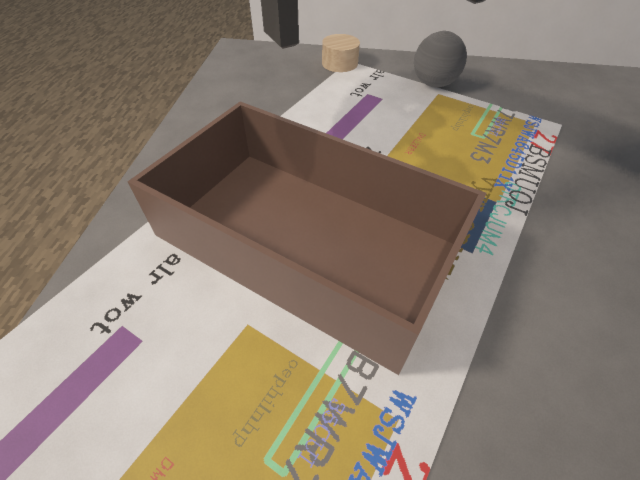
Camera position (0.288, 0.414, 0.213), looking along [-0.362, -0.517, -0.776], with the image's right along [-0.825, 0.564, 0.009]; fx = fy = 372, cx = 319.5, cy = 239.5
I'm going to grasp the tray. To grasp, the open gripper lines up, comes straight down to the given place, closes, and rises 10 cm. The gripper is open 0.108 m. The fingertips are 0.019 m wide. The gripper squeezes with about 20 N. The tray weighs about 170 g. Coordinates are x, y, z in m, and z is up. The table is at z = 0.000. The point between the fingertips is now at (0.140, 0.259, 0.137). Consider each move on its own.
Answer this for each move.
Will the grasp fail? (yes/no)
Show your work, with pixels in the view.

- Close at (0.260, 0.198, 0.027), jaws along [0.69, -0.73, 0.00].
Open fingertips: (111, 181) and (251, 204)
Their height above the table: 0.027 m
Way in: clear.
The fingers overlap it by 0.026 m from their tips.
Width at the pads: 0.010 m
Once gripped, the pads press on it head-on.
Weight: about 170 g
Center of mass: (306, 223), 0.101 m horizontally from the middle of where it's gripped
The pads can hold that.
Answer: no

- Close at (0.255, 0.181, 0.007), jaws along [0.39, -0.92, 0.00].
Open fingertips: (137, 172) and (236, 225)
Their height above the table: 0.007 m
Way in: clear.
The fingers overlap it by 0.046 m from their tips.
Width at the pads: 0.003 m
Once gripped, the pads press on it head-on.
Weight: about 170 g
Center of mass: (306, 223), 0.098 m horizontally from the middle of where it's gripped
The pads can hold that.
Answer: no

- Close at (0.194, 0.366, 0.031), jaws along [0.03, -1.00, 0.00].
Open fingertips: (346, 255) and (493, 407)
Their height above the table: 0.031 m
Way in: clear.
The fingers overlap it by 0.022 m from their tips.
Width at the pads: 0.011 m
Once gripped, the pads press on it head-on.
Weight: about 170 g
Center of mass: (306, 223), 0.105 m horizontally from the middle of where it's gripped
The pads can hold that.
Answer: no

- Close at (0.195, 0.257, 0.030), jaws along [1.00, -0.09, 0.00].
Open fingertips: (225, 231) and (365, 177)
Their height above the table: 0.030 m
Way in: a finger hits the tray at (379, 157).
Answer: yes

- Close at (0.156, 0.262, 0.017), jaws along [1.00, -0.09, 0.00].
Open fingertips: (282, 224) and (405, 175)
Their height above the table: 0.017 m
Way in: clear.
The fingers overlap it by 0.036 m from their tips.
Width at the pads: 0.016 m
Once gripped, the pads press on it head-on.
Weight: about 170 g
Center of mass: (306, 223), 0.058 m horizontally from the middle of where it's gripped
The pads can hold that.
Answer: no

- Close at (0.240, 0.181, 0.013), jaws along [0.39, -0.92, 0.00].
Open fingertips: (153, 160) and (254, 211)
Their height above the table: 0.013 m
Way in: clear.
The fingers overlap it by 0.041 m from their tips.
Width at the pads: 0.003 m
Once gripped, the pads press on it head-on.
Weight: about 170 g
Center of mass: (306, 223), 0.096 m horizontally from the middle of where it's gripped
The pads can hold that.
Answer: no
